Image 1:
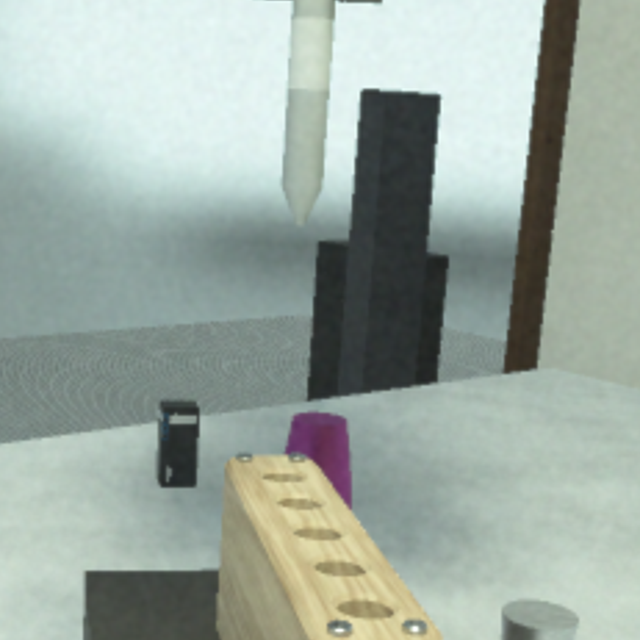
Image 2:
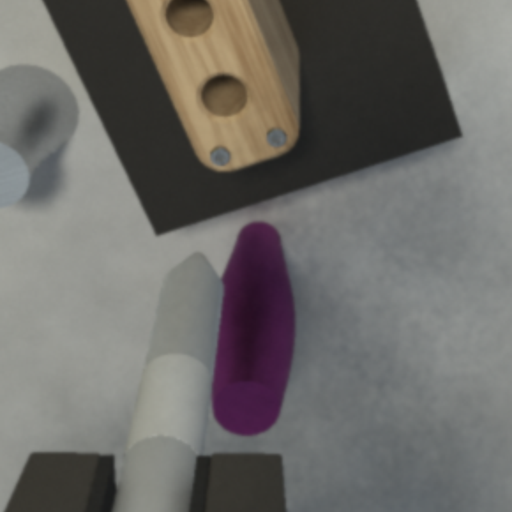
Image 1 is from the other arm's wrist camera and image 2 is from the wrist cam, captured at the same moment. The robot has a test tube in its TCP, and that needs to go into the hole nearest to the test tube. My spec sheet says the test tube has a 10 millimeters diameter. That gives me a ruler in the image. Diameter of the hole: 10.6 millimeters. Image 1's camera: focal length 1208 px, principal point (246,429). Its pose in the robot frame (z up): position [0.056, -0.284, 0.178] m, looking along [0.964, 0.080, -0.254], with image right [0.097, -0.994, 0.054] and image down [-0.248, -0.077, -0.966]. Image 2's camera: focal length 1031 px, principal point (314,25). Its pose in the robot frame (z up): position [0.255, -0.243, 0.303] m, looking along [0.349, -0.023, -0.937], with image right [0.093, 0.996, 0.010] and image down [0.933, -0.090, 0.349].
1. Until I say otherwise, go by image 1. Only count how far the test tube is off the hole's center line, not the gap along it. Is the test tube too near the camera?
No
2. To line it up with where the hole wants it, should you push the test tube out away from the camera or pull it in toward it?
Pull in
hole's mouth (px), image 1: (283,474)
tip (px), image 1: (299,224)
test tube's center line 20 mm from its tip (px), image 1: (305,139)
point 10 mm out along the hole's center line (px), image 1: (285,436)
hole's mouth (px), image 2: (224,97)
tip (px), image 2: (198,258)
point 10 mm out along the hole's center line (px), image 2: (220,117)
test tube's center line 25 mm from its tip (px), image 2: (181,353)
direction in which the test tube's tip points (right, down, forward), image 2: [-0.01, -0.35, 0.94]
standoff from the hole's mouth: 63 mm
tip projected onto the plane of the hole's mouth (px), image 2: (224,102)
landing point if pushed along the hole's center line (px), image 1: (283,473)
